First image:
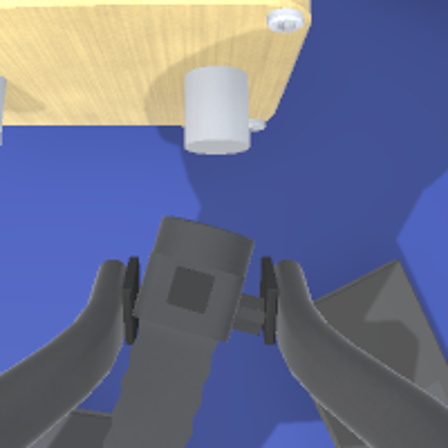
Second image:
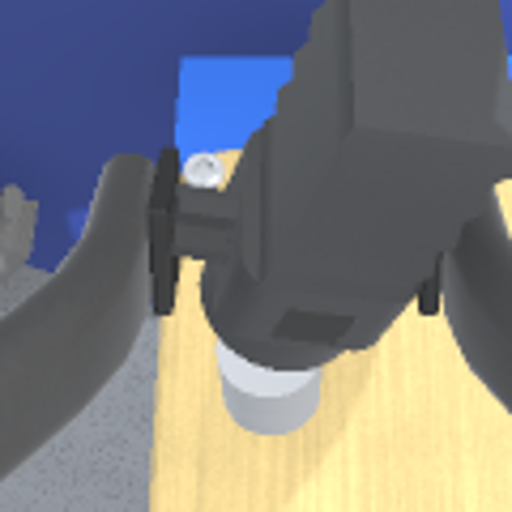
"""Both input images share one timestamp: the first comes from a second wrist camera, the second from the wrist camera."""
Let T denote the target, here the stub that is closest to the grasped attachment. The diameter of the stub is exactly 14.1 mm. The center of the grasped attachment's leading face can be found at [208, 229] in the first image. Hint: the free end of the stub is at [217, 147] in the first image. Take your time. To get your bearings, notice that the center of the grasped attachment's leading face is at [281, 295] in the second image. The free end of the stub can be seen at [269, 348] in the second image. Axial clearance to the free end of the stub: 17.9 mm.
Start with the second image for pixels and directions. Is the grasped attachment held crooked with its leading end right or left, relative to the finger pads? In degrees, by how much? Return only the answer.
left, 15.6°
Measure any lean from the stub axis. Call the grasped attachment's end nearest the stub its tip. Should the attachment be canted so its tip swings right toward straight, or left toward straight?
Right
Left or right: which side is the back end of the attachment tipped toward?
Right
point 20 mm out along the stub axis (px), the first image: [217, 239]
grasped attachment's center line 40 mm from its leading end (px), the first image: [156, 409]
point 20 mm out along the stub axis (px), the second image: [265, 284]
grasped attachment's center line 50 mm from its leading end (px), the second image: [430, 51]
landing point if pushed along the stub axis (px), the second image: [283, 352]
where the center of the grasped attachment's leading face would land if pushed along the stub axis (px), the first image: [208, 146]
